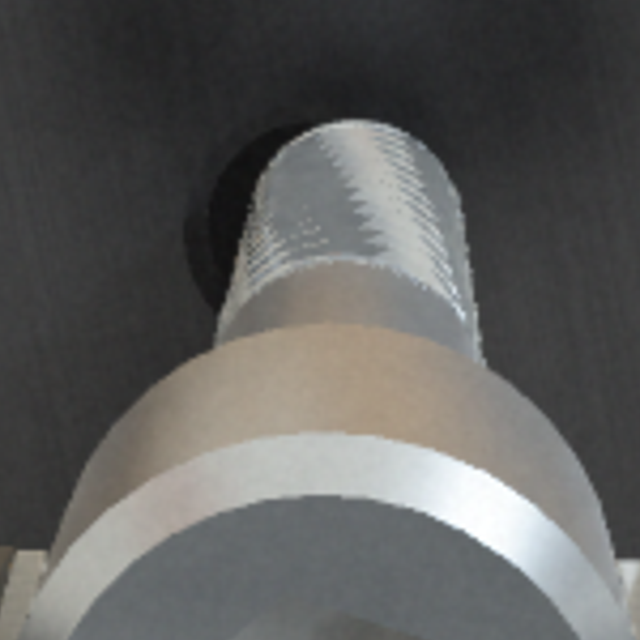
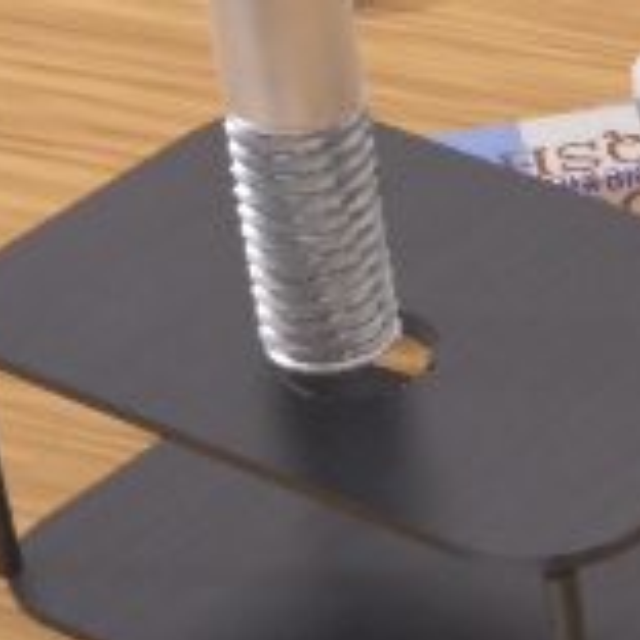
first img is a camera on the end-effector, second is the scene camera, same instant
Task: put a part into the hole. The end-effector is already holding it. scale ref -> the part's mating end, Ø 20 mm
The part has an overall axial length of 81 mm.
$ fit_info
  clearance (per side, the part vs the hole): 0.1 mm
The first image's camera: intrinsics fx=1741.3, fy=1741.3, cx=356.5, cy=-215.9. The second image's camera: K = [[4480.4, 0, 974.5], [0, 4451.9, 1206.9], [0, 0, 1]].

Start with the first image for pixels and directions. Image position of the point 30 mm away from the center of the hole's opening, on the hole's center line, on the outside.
(305, 359)
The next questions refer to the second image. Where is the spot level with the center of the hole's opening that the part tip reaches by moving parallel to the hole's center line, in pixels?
(332, 346)
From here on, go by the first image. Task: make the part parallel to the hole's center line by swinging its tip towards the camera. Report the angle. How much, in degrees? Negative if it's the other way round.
0
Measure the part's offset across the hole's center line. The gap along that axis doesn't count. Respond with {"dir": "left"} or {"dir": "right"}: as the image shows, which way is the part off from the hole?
{"dir": "right"}
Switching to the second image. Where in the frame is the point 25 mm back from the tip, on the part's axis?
(307, 184)
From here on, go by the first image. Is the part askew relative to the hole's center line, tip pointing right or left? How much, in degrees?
1° right
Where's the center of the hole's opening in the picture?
(313, 231)
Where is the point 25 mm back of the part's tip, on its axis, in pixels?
(349, 321)
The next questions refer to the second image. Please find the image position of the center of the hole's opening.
(357, 352)
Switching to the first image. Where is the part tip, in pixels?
(355, 220)
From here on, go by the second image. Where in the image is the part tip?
(331, 338)
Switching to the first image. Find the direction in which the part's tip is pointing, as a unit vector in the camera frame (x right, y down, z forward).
[0.02, -0.07, 1.00]
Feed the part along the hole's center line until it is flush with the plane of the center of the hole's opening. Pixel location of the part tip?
(355, 216)
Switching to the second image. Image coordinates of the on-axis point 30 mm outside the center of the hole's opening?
(326, 165)
